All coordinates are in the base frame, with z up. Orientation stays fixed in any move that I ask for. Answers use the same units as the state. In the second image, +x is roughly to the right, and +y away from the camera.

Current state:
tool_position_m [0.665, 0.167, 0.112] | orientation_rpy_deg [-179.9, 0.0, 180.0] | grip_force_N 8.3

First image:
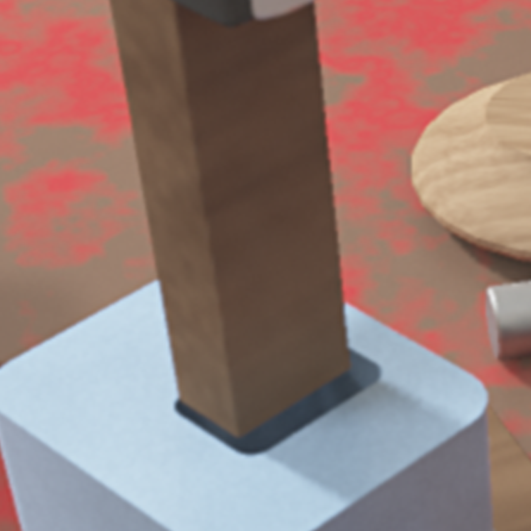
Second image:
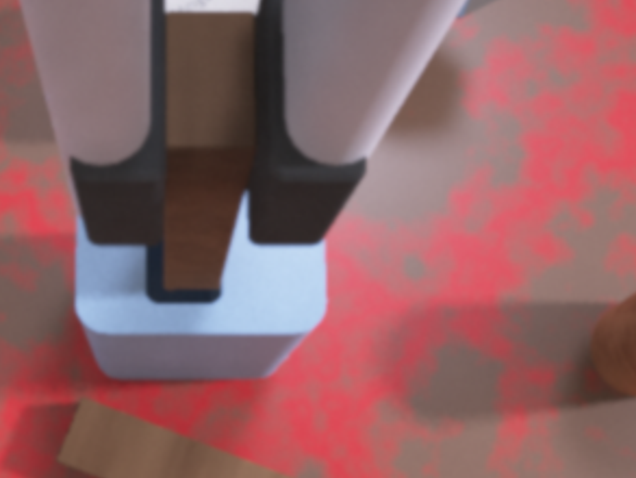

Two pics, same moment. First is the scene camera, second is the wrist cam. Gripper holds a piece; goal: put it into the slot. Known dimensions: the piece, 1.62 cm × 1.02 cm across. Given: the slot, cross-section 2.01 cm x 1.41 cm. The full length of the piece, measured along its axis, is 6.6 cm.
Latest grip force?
8.3 N

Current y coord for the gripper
0.167 m
